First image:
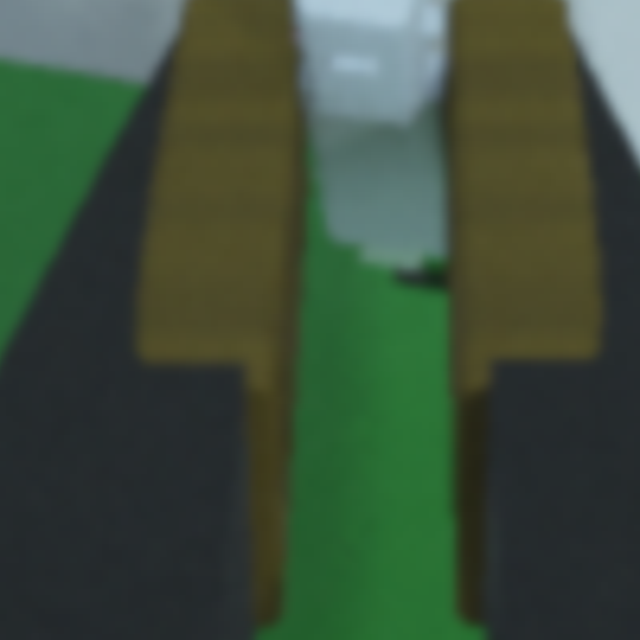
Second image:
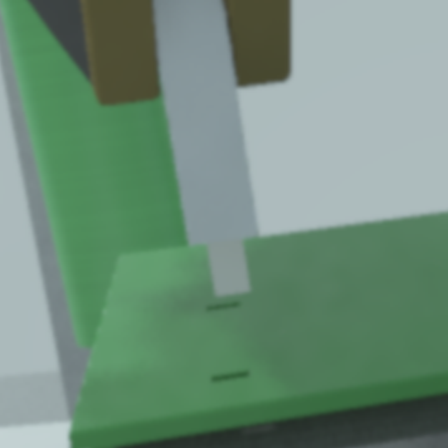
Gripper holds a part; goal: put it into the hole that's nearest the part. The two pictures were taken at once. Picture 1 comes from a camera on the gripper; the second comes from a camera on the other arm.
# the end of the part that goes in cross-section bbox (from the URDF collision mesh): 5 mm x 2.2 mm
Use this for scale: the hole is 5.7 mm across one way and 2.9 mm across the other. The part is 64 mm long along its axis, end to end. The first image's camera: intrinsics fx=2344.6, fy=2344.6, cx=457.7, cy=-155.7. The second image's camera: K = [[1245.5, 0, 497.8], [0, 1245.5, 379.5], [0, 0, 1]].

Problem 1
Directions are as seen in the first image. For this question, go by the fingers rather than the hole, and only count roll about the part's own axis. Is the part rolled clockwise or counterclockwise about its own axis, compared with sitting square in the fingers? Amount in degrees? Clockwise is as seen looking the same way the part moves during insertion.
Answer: Hard to tell from this view: somewhere between 13.0° clockwise and 17.0° counterclockwise. I'd look again from closer, or from another side.

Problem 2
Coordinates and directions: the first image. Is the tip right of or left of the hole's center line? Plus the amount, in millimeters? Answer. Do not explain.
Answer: 2.8 mm left

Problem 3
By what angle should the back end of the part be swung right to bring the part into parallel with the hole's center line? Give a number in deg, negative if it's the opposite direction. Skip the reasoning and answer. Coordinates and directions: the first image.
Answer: 1.3

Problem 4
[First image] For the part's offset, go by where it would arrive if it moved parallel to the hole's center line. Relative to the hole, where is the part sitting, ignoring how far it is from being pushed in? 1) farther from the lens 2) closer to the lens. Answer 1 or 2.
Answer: 2

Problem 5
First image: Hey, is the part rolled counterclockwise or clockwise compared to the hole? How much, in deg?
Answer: Hard to tell from this view: probably between 17.0° clockwise and 13.0° counterclockwise. A closer look or another angle would help.

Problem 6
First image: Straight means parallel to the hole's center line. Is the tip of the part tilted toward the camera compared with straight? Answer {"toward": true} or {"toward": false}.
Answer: {"toward": false}

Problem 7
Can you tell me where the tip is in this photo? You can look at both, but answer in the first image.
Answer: [392, 253]

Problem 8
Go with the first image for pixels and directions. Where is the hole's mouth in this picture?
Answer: [424, 273]

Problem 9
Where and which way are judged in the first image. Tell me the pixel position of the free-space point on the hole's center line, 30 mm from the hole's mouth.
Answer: [424, 138]

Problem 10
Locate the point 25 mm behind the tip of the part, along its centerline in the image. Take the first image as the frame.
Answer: [382, 164]

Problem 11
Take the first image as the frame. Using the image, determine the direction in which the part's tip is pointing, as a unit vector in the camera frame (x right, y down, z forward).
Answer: [0.01, 0.43, 0.90]

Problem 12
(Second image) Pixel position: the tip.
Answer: [232, 293]

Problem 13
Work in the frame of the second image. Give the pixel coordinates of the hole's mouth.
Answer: [230, 375]

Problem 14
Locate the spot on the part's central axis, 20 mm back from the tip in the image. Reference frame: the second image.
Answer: [210, 153]

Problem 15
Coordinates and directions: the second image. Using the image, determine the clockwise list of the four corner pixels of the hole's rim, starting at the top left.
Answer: [210, 376], [249, 370], [250, 375], [210, 381]

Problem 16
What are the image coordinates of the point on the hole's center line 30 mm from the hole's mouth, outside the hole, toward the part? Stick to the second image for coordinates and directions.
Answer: [195, 169]

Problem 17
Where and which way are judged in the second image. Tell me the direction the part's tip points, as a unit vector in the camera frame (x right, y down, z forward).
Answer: [0.11, 0.97, 0.22]

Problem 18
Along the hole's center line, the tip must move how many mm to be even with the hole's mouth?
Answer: 11.4 mm

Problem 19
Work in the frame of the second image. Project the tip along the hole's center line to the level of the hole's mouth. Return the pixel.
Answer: [245, 367]

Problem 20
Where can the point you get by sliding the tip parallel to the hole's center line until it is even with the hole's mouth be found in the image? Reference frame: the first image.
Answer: [394, 300]

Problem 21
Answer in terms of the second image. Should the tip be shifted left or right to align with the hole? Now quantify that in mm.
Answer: 2.3 mm left

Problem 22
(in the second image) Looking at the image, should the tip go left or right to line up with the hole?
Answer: Left
